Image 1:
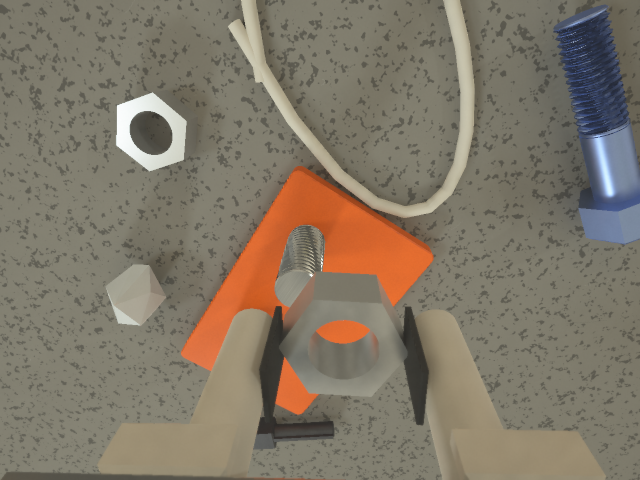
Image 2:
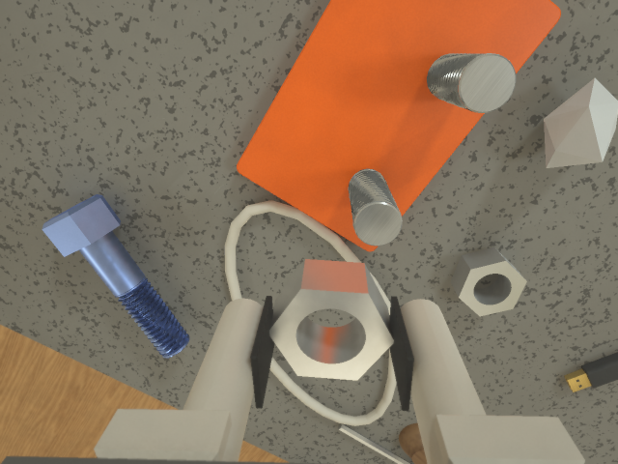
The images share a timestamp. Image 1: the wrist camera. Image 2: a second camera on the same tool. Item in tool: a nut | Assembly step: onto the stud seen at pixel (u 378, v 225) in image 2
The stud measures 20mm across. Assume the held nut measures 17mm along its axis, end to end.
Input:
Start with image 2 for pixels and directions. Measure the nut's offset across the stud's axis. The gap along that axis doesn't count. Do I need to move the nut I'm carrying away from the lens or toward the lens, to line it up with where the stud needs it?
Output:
I need to move it toward the lens.
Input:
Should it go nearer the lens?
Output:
Yes
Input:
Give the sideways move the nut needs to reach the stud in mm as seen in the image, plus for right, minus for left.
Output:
+20 mm
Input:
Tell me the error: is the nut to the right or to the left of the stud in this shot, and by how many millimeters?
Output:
To the left, 20 millimeters
